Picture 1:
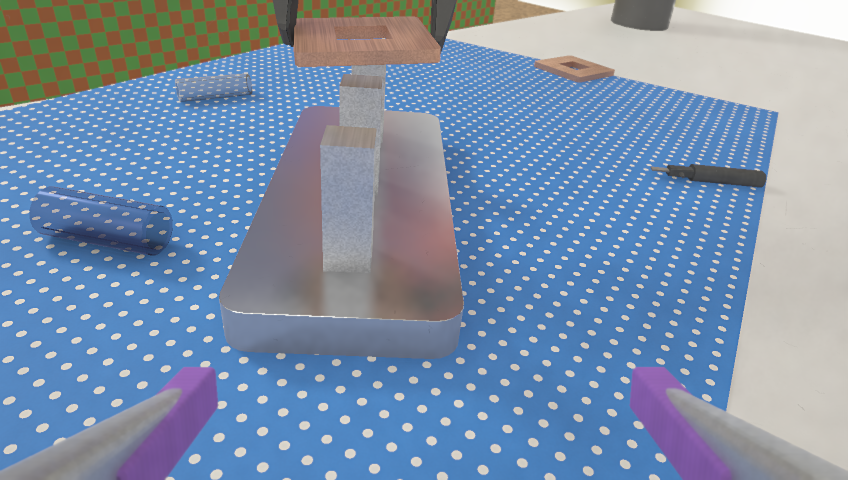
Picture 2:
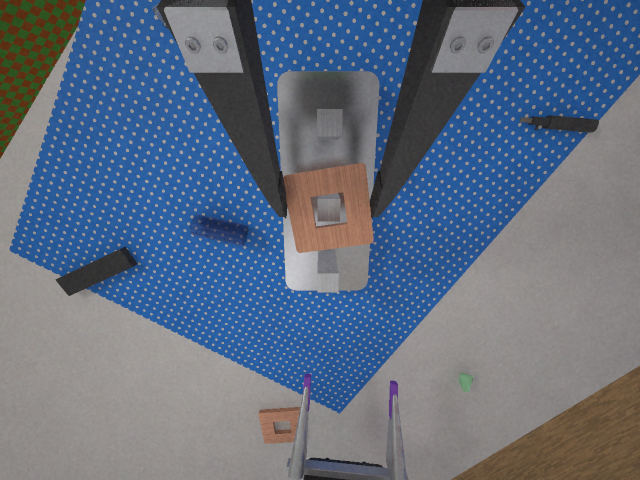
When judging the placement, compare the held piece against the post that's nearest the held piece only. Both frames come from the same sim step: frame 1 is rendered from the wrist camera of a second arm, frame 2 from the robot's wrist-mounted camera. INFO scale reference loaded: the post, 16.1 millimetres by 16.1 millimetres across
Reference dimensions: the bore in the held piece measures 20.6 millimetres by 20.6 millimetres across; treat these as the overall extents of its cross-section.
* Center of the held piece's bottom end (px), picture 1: (363, 45)
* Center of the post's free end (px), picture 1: (361, 81)
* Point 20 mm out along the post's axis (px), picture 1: (362, 28)
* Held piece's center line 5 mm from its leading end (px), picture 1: (362, 32)
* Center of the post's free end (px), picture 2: (328, 210)
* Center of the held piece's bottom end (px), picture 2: (329, 209)
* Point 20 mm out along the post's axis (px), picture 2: (329, 216)
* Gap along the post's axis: 12.7 mm
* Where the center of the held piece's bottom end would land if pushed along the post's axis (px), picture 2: (328, 205)
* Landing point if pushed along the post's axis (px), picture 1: (362, 78)

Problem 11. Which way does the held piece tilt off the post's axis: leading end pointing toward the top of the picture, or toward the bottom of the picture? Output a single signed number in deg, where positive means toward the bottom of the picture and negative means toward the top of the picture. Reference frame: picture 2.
-1

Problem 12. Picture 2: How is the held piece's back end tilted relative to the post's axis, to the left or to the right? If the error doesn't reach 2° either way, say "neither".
Left

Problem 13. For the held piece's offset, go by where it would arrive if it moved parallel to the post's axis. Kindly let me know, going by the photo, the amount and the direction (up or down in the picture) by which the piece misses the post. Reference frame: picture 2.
Up, 3.5 mm

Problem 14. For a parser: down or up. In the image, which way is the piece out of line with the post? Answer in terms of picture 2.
up

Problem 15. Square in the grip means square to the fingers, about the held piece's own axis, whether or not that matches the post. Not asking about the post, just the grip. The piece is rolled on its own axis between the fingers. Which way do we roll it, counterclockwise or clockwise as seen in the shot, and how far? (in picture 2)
Clockwise, 9°

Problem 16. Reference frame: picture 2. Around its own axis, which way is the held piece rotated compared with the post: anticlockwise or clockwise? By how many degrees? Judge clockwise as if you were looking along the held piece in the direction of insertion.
Anticlockwise, 9°

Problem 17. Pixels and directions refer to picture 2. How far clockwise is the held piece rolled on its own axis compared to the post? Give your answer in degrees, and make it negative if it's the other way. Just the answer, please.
-9
